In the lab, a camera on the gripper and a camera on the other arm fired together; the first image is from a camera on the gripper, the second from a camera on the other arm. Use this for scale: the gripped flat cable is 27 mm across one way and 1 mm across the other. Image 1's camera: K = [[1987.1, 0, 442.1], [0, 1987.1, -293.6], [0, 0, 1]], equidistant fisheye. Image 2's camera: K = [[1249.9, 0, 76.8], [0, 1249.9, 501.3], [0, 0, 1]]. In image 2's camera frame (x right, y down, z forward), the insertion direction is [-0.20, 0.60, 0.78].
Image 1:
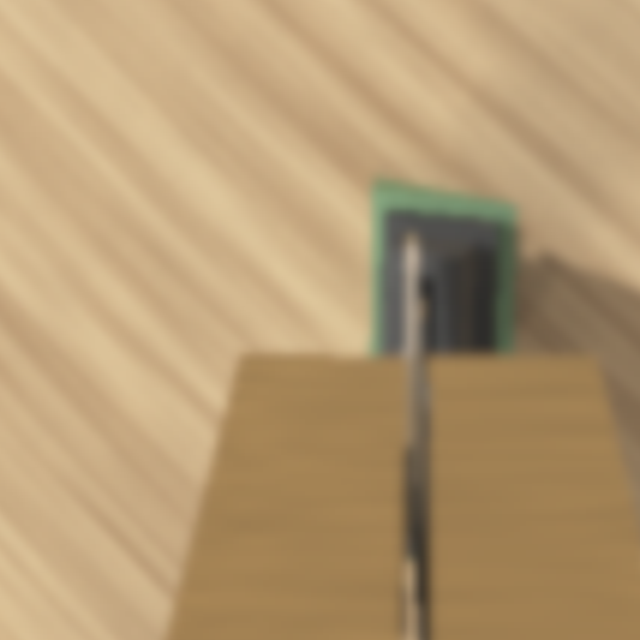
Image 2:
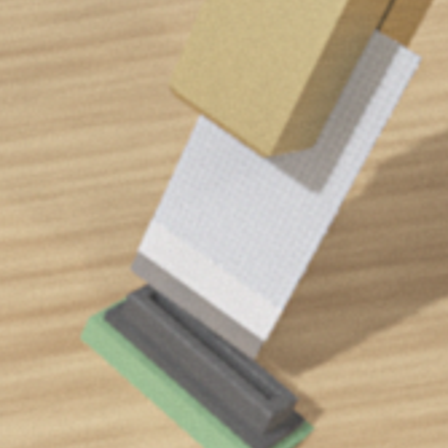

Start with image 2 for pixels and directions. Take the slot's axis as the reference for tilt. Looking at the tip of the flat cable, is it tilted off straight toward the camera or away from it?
Toward

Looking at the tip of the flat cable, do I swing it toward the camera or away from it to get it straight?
Away

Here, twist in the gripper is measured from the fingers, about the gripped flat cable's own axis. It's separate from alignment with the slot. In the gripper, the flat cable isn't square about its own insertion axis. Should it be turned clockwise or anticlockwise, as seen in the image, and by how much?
clockwise, 4°

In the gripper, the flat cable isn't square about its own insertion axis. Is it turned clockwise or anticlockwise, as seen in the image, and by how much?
anticlockwise, 4°

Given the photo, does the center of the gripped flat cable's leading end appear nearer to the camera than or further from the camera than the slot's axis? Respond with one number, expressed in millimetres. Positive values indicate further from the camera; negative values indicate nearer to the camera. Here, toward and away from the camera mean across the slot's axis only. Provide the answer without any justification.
+3.0

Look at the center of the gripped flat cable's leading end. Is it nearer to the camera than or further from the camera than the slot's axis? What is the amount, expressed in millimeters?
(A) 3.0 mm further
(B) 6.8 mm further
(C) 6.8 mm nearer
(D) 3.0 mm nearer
A

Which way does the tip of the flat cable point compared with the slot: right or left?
Left

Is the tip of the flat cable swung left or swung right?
It's swung left.

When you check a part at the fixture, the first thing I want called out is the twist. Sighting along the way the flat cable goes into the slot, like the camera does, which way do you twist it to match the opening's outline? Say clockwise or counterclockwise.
clockwise
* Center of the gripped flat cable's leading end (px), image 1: (420,364)
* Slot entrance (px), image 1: (421,411)
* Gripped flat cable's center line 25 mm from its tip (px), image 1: (419,464)
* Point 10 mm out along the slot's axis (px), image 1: (393,451)
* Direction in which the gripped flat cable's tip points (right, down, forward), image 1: [-0.01, -0.02, 1.00]
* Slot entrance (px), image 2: (212,343)
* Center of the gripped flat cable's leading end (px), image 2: (191,313)
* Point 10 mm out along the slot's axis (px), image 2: (230,300)
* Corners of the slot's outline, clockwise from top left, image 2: (148,295), (157,290), (279,393), (270,399)
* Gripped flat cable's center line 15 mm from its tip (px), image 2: (229,237)
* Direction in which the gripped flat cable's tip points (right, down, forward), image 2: [-0.35, 0.72, 0.59]
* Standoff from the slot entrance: 2.0 mm
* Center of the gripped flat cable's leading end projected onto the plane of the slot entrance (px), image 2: (188,321)
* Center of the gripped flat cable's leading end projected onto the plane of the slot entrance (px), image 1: (425,357)
